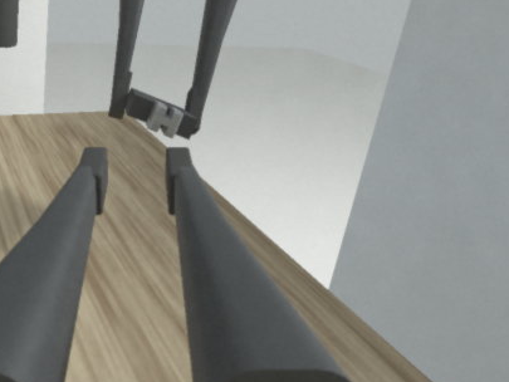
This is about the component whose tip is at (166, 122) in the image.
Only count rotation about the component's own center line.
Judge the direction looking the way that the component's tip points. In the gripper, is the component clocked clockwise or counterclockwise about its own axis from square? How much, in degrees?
counterclockwise, 10°
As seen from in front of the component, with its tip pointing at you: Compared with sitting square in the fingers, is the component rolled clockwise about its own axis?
yes
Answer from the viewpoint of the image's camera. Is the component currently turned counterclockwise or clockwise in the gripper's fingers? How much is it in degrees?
clockwise, 10°
